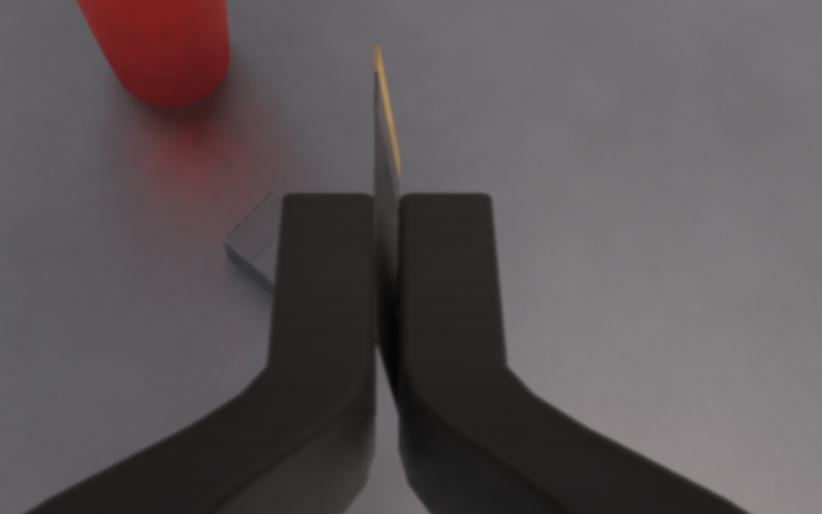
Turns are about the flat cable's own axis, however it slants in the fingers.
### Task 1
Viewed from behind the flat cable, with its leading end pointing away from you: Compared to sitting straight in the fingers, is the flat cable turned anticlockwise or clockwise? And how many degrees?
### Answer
anticlockwise, 8°
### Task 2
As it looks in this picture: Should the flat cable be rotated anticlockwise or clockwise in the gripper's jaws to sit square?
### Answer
clockwise
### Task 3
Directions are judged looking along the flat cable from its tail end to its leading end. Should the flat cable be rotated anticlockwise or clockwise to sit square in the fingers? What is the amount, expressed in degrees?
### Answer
clockwise, 8°
